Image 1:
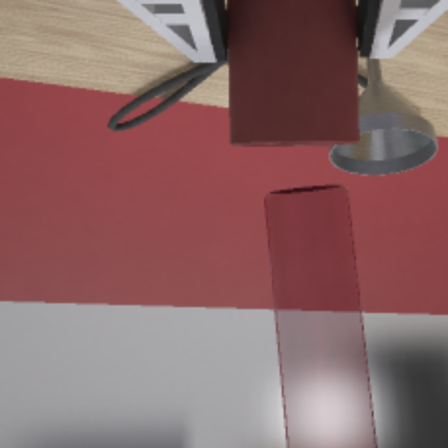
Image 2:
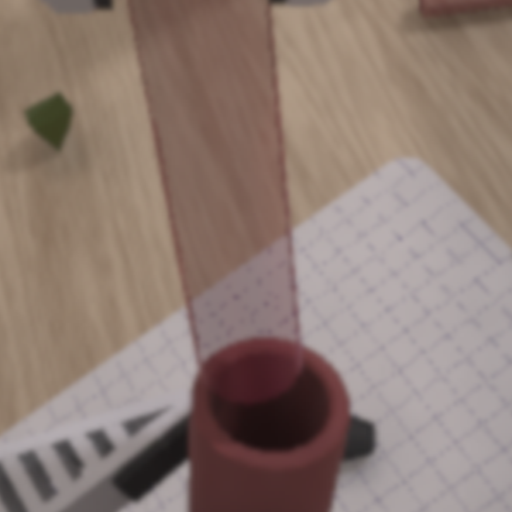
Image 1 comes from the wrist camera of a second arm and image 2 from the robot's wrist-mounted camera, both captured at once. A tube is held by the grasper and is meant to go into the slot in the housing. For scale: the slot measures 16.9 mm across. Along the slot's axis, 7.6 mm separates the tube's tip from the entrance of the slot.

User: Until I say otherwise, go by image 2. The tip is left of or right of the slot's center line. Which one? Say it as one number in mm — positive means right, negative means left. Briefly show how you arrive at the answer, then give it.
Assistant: Tip at [250, 363], slot at [270, 397]
Gap along the axis ≈ 7.6 mm
Pushed straight in, it lands at [247, 398]
Its miss has a component of 23.0 px left
Scale that way ≈ 7.16 px/mm
Offset = 23.0 / 7.16 = 3.2 mm
Answer: -3.2

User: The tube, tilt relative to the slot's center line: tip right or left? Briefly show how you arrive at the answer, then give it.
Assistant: Tip at [250, 363]
50 mm back along its center line: [207, 59]
If it were straight, that would be at [276, 57]
The difference has a component of 68.4 px left
At about 9.55 px/mm, that's 68.4 / 9.55 = 7.2 mm
Its tail end leans asin(7.2 / 50) = 8° that way, so its tip points right
Answer: right
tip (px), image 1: [305, 189]
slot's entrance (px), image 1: [294, 145]
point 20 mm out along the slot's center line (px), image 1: [297, 260]
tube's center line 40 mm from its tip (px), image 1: [331, 439]
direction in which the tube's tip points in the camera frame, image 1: [-0.10, -0.99, 0.14]
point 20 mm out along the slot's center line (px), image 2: [281, 300]
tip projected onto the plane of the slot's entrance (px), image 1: [304, 144]
